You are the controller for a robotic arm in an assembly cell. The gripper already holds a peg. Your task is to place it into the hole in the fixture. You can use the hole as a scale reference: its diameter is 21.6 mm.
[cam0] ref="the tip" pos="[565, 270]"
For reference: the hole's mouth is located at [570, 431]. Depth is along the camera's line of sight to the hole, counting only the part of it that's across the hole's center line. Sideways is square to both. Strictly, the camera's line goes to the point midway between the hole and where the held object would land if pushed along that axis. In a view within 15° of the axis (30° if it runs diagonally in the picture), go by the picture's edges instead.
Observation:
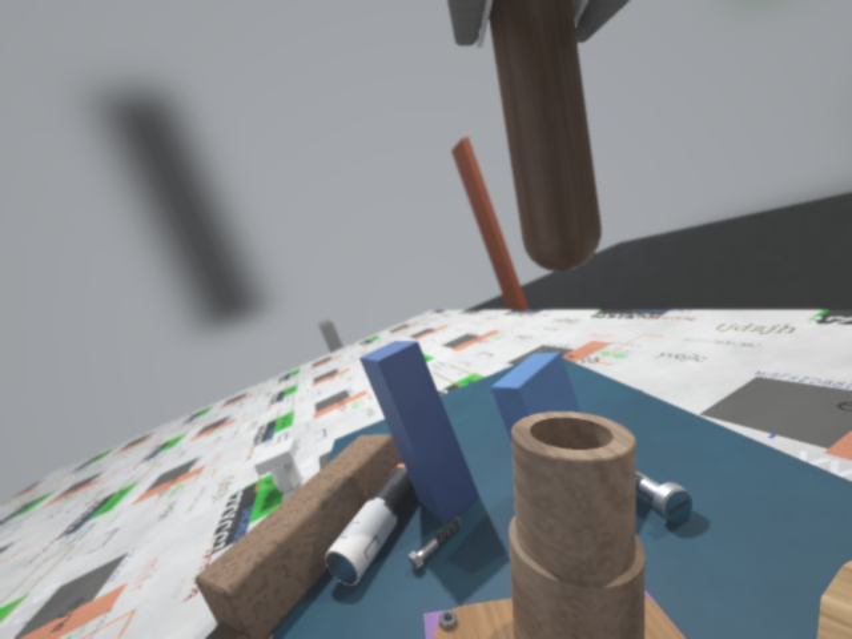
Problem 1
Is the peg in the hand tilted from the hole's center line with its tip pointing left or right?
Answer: Right
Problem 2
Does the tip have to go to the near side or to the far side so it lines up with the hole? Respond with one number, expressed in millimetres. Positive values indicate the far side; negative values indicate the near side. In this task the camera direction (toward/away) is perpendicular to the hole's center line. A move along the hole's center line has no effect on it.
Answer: -6.3
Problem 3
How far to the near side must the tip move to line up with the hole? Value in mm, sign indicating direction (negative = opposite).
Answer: +6.3
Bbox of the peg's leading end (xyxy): [558, 269, 573, 272]
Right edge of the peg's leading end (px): [573, 269]
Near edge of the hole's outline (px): [570, 449]
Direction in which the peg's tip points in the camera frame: [0.17, 0.98, 0.09]
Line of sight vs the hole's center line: 67°
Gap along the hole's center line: 44.2 mm
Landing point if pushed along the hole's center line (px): [569, 423]
